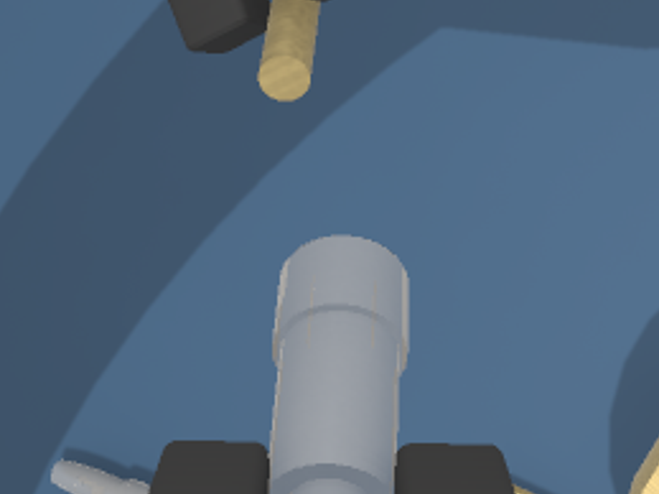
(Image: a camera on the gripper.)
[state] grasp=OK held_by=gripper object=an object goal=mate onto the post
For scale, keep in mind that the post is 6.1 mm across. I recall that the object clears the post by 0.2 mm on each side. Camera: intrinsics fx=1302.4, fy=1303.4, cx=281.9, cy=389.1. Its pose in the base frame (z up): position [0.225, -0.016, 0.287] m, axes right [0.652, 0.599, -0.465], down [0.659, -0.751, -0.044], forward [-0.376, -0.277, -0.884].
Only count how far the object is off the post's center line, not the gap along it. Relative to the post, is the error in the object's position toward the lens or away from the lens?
Away from the lens
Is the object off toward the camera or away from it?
away
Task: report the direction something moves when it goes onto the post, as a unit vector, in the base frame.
[-0.68, 0.40, -0.62]
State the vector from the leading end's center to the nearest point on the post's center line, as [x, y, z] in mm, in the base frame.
[-7.1, -1.7, 6.6]
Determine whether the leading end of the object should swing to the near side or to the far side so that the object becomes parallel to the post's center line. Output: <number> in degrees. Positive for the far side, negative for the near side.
1
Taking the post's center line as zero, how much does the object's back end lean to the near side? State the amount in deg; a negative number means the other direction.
-1
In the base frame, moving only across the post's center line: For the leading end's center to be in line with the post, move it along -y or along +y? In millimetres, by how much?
1.7 mm -y
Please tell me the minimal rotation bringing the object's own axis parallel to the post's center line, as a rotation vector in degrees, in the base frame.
[-1, -1, 0]
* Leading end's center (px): (344, 283)
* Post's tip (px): (284, 78)
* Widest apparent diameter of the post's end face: 52 px
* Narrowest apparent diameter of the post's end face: 45 px
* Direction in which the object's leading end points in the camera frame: [0.08, -0.73, 0.68]
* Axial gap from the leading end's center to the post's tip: 30.2 mm
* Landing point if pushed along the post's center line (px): (357, 115)
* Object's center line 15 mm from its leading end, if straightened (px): (335, 387)
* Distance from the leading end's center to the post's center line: 9.9 mm
